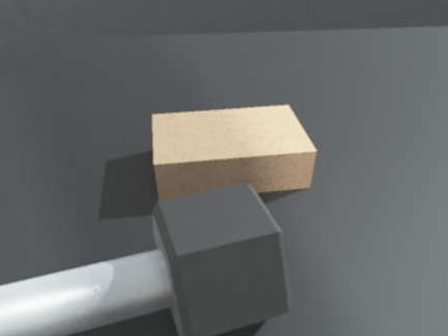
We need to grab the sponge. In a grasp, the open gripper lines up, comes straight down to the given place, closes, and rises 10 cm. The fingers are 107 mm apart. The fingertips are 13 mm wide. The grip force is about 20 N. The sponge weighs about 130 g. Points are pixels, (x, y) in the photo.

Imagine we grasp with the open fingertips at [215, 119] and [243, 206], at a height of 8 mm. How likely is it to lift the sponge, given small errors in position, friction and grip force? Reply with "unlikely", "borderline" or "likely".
likely
